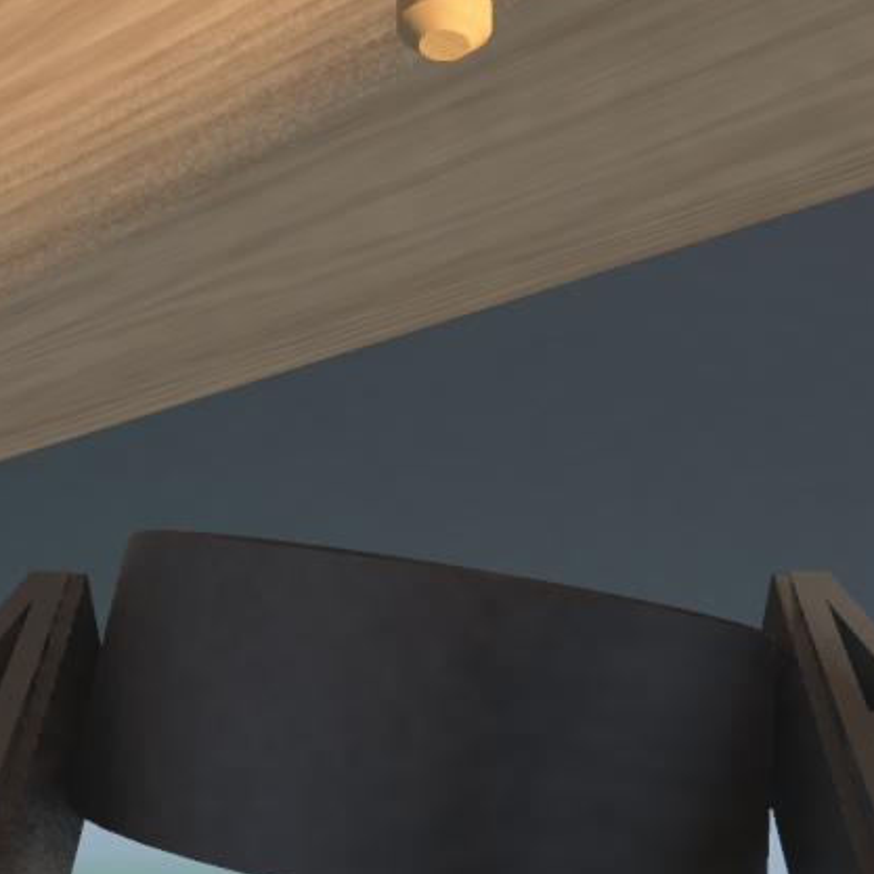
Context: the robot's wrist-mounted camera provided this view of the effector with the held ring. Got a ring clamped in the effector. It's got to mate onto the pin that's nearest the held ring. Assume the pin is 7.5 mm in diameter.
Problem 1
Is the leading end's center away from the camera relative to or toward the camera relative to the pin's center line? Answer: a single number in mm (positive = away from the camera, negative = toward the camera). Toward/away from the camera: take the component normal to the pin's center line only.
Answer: 9
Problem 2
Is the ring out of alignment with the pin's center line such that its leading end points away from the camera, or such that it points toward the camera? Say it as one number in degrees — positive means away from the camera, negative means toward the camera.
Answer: -10
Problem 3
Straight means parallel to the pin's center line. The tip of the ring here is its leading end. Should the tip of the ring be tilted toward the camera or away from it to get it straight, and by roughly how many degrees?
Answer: Away from the camera, 10°
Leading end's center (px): (447, 589)
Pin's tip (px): (444, 45)
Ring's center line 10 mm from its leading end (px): (424, 752)
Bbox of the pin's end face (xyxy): [418, 29, 470, 60]
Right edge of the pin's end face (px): (470, 45)
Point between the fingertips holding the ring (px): (429, 640)
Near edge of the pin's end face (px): (444, 29)
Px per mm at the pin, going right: 12.9
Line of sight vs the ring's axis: 87 deg
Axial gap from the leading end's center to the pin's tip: 39 mm
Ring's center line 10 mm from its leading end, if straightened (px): (448, 753)
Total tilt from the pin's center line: 13 deg
